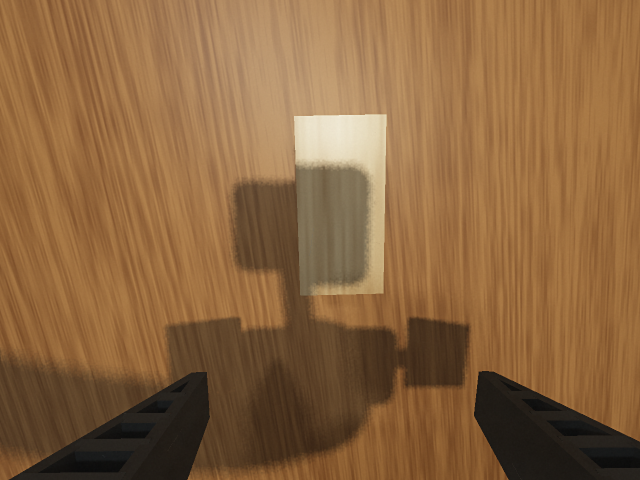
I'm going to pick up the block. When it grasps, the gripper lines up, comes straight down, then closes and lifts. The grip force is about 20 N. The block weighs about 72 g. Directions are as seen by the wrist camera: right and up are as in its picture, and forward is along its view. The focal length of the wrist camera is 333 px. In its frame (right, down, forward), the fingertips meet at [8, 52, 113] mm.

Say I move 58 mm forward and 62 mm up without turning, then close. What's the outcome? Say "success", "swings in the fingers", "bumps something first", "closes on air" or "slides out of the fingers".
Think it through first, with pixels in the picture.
Open fingertips: [245, 220] and [422, 221]
Their height above the table: 10 mm
Way in: clear.
The fingers overlap it by 41 mm from their tips.
Width at the pads: 34 mm
Once gripped, the pads press on it head-on.
Weight: about 72 g
Center of mass: [336, 203], 10 mm horizontally from the middle of where it's gripped
The pads can hold that.
Answer: success
